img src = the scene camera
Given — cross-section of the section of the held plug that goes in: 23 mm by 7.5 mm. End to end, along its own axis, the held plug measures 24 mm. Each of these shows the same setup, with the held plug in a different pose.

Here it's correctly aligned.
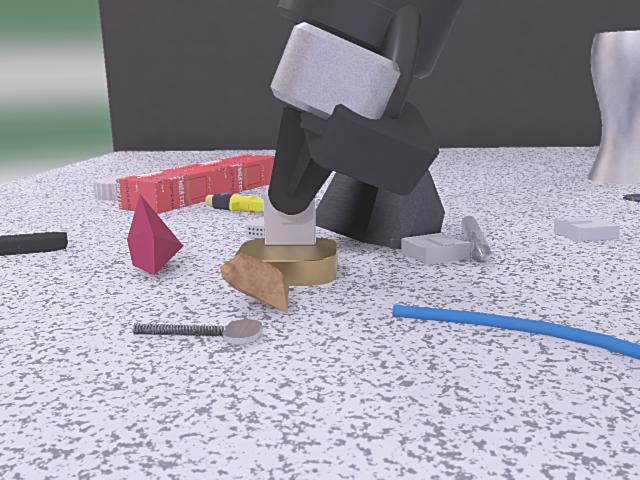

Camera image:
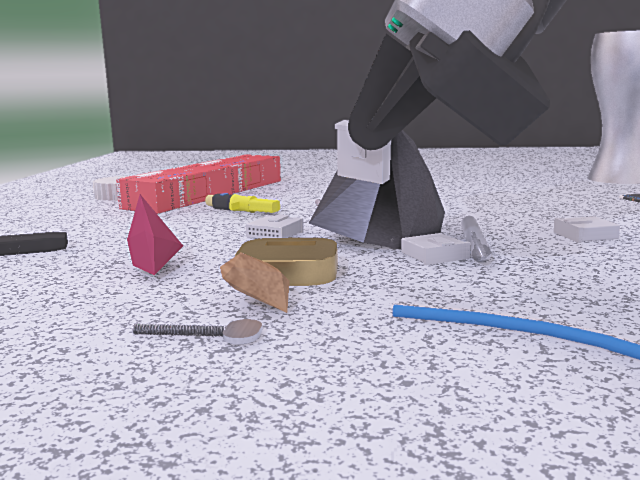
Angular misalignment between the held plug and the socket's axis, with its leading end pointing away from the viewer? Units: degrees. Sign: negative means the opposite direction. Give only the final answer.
11
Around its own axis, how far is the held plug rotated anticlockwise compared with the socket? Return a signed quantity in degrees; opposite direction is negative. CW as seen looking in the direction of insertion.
-29
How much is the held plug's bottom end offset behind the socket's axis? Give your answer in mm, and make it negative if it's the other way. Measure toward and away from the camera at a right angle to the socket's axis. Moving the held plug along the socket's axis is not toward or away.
-2.0
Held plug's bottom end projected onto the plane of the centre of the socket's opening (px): (363, 242)

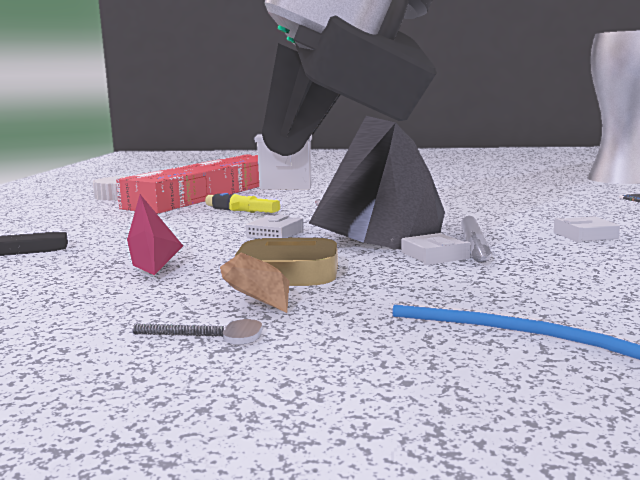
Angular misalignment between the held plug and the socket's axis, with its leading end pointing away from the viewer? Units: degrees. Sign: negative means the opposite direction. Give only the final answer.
5
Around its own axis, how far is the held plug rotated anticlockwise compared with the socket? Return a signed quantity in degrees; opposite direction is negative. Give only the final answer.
-2
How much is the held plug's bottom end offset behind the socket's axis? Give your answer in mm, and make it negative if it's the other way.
1.5
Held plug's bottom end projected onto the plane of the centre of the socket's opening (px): (287, 242)

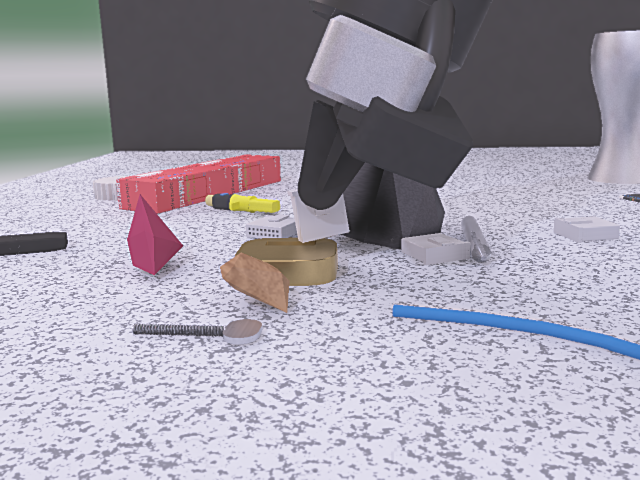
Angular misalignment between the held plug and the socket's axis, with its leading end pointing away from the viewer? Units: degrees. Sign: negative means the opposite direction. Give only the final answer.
-3
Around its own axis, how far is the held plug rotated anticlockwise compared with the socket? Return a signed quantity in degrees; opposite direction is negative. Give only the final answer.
22
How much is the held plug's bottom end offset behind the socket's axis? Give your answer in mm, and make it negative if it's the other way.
-0.4
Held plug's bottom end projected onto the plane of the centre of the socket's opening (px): (324, 242)

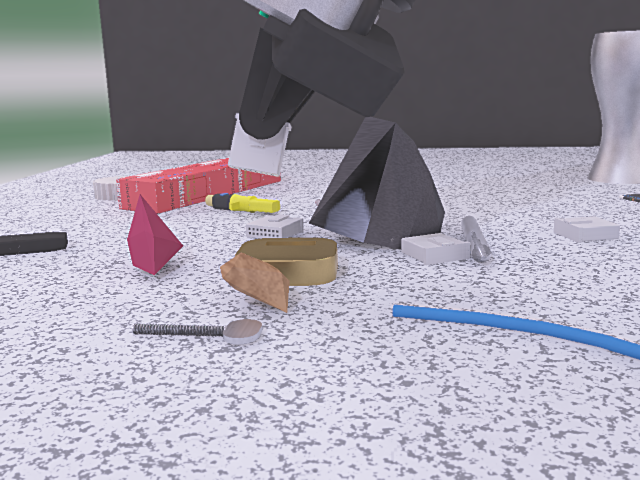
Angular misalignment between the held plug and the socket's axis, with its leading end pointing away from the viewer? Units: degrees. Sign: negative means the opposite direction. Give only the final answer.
-15
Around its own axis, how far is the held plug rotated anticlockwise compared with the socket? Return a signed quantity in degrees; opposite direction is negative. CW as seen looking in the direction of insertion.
-4
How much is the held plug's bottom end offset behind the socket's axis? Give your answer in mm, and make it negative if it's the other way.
2.9
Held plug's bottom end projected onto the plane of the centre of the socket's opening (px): (257, 243)

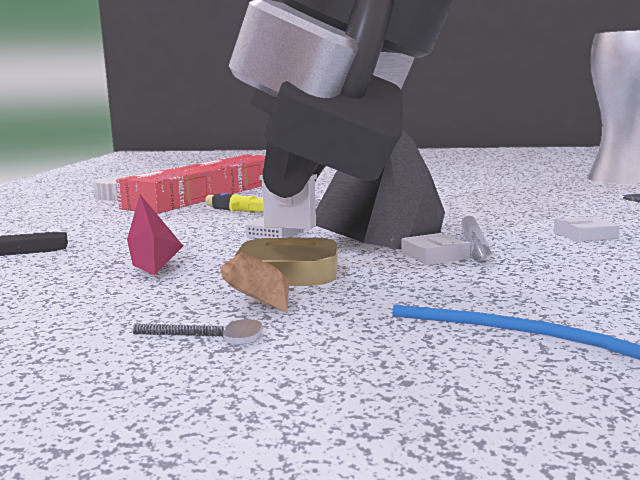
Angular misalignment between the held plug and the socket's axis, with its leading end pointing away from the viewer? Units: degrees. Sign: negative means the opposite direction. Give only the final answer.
-2
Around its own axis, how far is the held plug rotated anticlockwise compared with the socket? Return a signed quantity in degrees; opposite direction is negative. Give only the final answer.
-17
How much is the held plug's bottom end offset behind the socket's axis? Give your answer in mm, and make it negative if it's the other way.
-2.3
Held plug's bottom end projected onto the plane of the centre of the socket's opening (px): (290, 244)

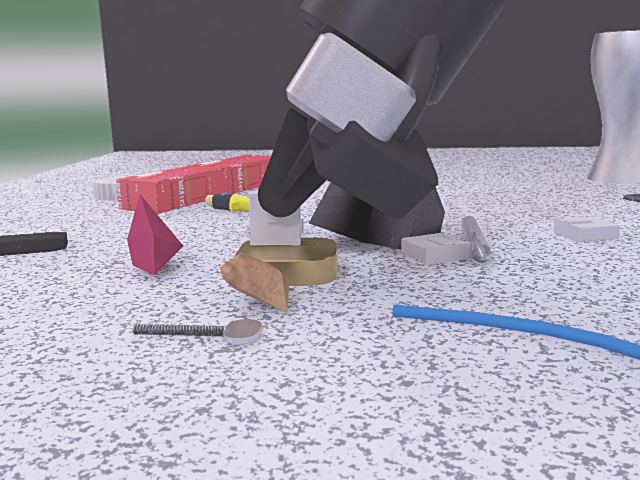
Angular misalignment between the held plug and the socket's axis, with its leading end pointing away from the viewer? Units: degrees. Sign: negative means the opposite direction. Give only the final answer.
0
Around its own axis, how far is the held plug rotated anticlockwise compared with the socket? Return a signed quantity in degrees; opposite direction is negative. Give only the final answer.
3
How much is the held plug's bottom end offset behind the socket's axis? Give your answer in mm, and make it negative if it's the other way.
-1.5
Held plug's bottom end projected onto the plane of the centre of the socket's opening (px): (275, 244)
